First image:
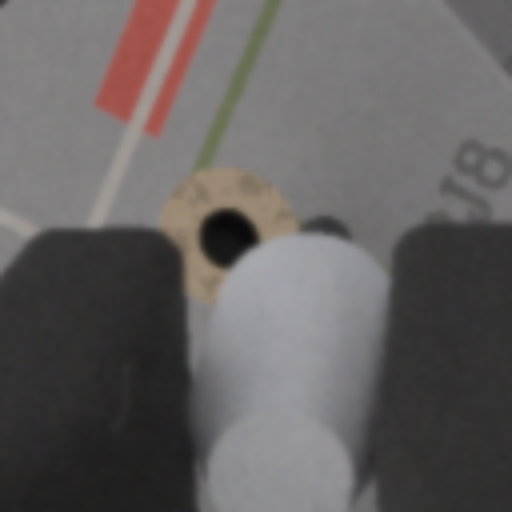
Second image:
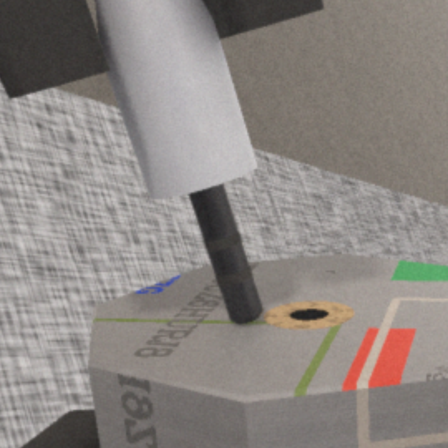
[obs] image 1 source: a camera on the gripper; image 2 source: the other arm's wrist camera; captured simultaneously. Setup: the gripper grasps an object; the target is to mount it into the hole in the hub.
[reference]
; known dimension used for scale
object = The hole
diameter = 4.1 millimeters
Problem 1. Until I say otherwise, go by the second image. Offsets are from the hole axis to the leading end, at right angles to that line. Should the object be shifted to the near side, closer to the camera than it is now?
No
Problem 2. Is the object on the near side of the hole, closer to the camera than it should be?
Yes
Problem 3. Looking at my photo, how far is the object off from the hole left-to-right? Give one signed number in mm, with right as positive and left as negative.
-6.1 mm
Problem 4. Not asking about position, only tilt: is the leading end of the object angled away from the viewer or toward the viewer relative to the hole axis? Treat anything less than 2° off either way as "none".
none
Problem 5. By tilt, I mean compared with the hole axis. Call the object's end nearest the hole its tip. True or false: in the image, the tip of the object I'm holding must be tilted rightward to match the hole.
False
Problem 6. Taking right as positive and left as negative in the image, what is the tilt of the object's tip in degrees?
13°
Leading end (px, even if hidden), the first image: (324, 240)
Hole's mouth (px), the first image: (228, 239)
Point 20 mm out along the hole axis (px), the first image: (111, 336)
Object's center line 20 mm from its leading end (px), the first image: (301, 364)
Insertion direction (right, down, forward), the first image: [0.29, -0.23, 0.93]
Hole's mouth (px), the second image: (309, 314)
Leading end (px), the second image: (248, 319)
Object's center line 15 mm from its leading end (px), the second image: (200, 170)
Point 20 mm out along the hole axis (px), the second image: (297, 109)
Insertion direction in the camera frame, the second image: [0.04, 0.92, 0.39]
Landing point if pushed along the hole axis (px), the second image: (248, 323)
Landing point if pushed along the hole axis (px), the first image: (326, 238)
